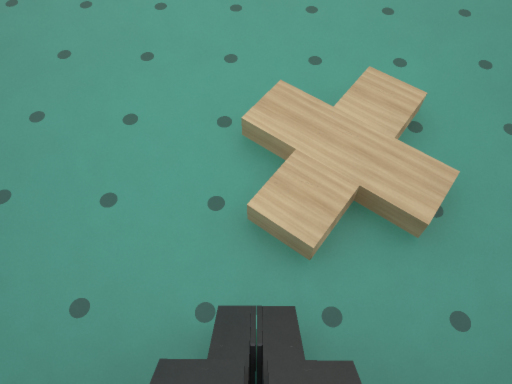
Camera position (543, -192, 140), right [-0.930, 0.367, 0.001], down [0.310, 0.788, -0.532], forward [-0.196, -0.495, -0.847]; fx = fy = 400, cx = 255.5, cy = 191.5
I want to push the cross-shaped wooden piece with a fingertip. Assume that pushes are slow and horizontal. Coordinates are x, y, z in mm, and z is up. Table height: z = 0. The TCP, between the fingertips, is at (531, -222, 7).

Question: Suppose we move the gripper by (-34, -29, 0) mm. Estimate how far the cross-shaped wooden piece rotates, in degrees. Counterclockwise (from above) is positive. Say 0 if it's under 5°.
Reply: 0
